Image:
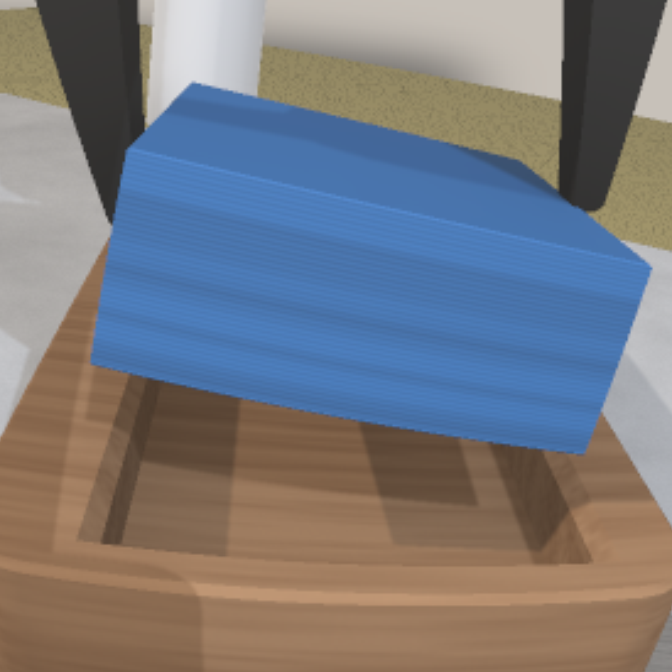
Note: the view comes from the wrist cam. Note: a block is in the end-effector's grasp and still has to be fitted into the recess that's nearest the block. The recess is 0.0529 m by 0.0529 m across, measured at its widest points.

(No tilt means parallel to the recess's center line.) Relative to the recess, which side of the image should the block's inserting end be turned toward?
Right

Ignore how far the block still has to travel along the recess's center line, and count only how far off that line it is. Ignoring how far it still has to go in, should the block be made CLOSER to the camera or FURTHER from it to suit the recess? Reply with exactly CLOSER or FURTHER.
CLOSER

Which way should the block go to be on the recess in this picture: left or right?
right

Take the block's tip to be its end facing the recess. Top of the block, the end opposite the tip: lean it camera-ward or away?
Camera-ward
